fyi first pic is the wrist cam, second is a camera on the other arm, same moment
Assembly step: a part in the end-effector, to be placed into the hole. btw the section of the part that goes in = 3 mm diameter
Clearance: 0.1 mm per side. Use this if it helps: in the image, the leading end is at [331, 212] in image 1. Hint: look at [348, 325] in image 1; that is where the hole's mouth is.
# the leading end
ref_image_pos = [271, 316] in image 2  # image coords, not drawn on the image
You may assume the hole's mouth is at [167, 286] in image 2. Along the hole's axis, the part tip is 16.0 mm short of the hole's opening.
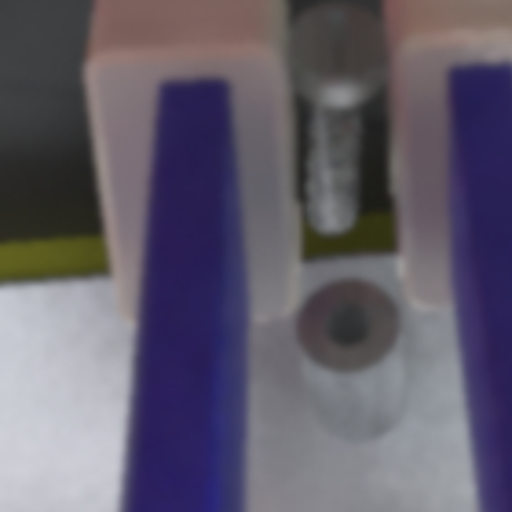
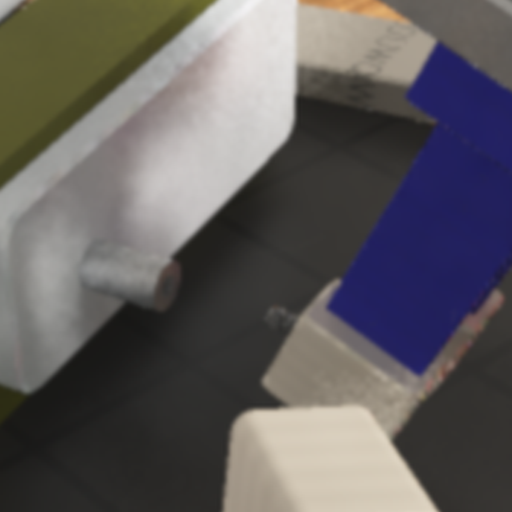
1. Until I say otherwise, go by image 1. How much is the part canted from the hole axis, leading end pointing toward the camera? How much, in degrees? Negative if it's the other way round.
1
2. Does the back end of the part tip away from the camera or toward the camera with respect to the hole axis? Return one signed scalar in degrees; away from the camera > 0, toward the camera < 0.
1
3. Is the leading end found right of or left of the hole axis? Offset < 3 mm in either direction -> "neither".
neither
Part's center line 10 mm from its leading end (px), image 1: [334, 122]
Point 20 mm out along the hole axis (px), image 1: [326, 179]
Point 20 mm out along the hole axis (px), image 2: [299, 325]
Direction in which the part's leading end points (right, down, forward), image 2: [-0.74, -0.41, 0.52]
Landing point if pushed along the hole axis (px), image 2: [167, 285]
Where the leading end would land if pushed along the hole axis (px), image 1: [348, 325]
